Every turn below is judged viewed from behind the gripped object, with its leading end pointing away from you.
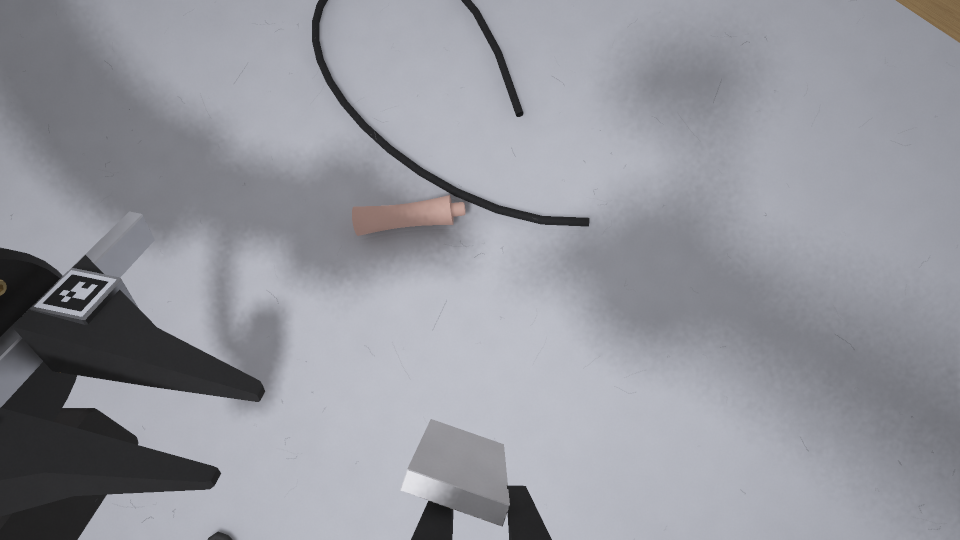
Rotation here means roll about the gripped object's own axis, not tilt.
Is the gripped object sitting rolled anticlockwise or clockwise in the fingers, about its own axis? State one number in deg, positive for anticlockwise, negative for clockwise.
-20
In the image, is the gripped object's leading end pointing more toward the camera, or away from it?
Away
